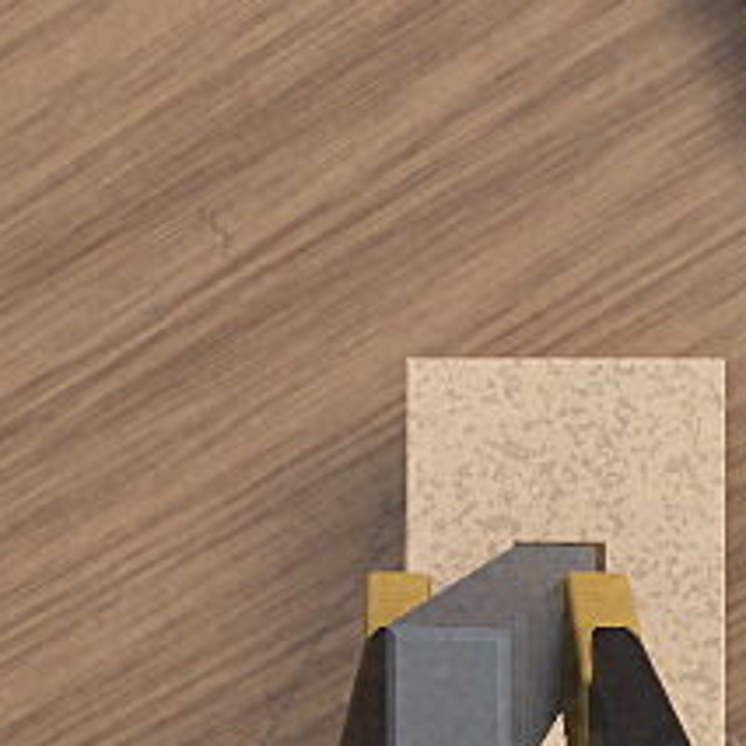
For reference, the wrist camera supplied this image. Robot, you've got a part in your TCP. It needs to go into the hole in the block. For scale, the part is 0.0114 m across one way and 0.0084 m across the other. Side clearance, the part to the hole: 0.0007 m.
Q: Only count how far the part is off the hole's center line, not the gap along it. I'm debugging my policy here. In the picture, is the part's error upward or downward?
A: Upward
